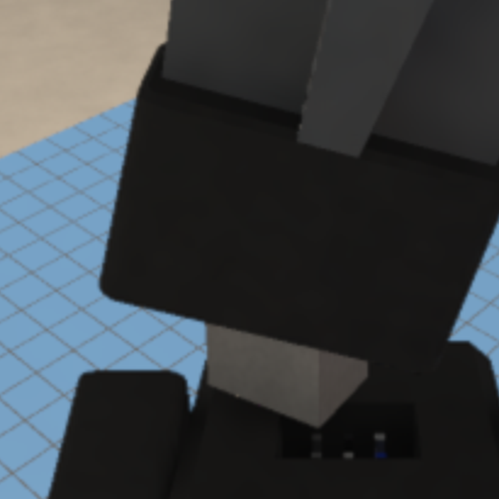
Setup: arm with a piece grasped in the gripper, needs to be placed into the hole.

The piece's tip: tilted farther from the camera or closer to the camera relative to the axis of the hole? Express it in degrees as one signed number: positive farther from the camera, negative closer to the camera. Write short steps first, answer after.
If it were straight, the piece would be seen about 60° from end-on
It's seen about 53° from end-on
Its back end leans 60 - 53 = 7° closer to the camera, so its tip points farther from the camera
Answer: 7

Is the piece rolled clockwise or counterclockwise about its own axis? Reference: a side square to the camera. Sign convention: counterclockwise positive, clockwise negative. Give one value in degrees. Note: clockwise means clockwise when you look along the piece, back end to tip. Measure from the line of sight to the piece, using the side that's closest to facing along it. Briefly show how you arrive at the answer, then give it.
Across its tip, its midline runs from x=236, y=364 to x=343, y=404
Square to the camera, that would run from x=223, y=385 to x=352, y=381
So it's rolled about 34° clockwise
Answer: -34

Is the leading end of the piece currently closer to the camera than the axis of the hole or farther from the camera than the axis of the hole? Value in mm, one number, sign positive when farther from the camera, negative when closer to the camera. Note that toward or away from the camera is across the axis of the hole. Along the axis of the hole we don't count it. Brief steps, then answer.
Tip at x=288, y=383, hole at x=348, y=429
Gap along the axis ≈ 1.5 mm
Pushed straight in, it lands at x=288, y=399
Its miss has a component of 30.6 px farther from the camera
Scale that way ≈ 6.73 px/mm
Offset = 30.6 / 6.73 = 4.5 mm
Answer: 4.5

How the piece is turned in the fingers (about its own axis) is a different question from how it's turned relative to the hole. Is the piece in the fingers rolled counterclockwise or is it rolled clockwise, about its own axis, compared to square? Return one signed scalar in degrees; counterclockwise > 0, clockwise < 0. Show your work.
Across its tip, its midline runs from x=236, y=364 to x=343, y=404
Square in the fingers, that would run from x=224, y=382 to x=352, y=385
So it's rolled about 29° clockwise
Answer: -29

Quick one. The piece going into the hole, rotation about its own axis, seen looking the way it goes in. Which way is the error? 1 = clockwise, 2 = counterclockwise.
1

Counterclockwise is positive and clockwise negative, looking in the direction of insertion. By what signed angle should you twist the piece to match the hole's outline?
+30°

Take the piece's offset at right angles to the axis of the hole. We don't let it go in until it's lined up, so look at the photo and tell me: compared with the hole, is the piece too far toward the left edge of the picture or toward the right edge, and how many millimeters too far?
Toward the left edge, 4.7 mm

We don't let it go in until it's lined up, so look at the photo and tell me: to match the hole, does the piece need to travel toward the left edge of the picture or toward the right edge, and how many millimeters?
Toward the right edge, 4.7 mm

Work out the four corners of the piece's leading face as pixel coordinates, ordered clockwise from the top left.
x=208, y=387, x=261, y=341, x=367, y=379, x=319, y=431

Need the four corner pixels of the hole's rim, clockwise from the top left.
x=281, y=402, x=415, y=402, x=421, y=458, x=275, y=458

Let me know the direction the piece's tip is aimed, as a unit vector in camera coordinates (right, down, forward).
[-0.01, 0.90, 0.44]
